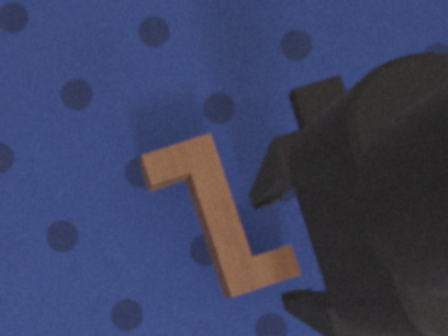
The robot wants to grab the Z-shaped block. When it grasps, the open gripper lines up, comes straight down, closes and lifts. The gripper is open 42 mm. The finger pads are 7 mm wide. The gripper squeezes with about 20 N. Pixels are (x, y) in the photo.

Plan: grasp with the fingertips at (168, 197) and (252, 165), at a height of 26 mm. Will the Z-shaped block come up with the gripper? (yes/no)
no
